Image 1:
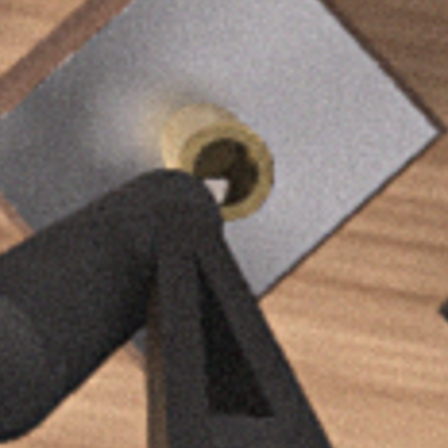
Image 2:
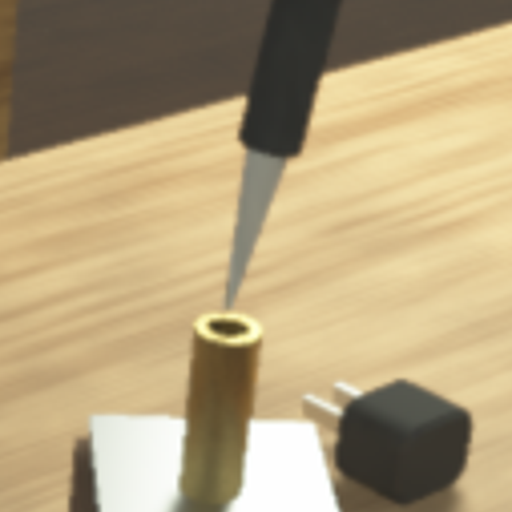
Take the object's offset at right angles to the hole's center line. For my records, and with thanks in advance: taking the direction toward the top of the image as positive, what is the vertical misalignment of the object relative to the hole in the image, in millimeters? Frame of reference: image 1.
-1.2 mm
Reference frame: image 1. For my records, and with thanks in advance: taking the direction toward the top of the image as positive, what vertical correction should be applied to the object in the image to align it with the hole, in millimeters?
+1.2 mm
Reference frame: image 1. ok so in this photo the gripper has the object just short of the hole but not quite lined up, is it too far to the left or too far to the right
too far to the left
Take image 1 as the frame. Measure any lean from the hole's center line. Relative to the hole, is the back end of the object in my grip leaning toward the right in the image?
No
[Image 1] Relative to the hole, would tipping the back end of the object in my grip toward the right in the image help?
Yes
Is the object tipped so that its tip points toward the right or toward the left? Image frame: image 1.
Its tip points toward the right.
